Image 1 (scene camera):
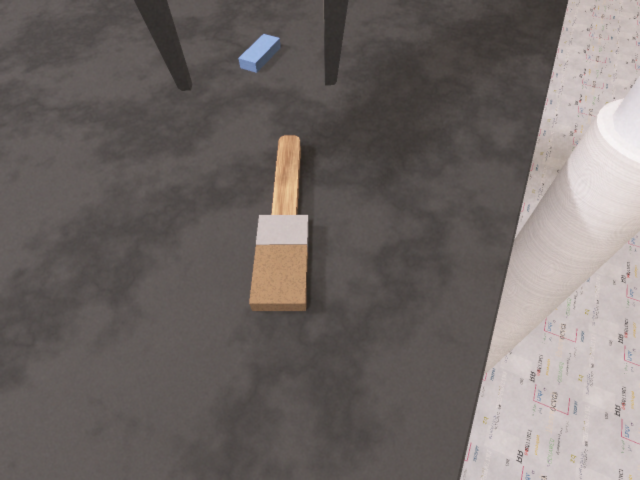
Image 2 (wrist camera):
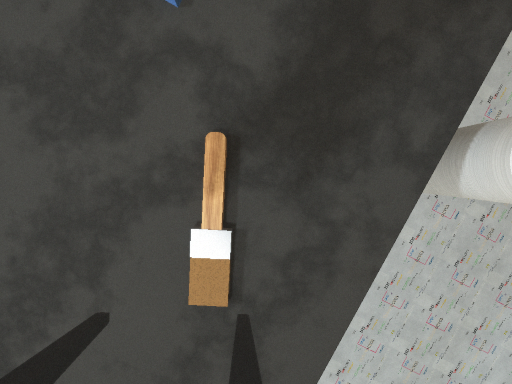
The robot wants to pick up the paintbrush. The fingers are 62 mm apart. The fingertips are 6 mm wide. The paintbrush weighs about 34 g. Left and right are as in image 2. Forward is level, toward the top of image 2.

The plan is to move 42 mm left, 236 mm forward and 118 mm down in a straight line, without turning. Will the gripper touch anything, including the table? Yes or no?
No
